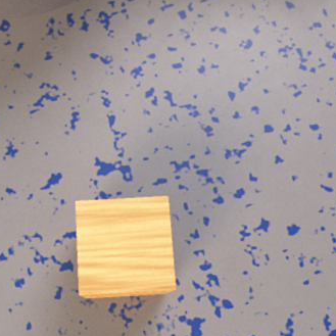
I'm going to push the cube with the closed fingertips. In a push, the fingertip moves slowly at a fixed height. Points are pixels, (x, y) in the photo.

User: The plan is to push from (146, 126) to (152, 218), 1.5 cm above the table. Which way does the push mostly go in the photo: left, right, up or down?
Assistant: down

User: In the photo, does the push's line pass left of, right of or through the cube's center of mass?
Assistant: Right of it

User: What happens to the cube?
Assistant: It slides, and turns clockwise by about 10° (seen from above).
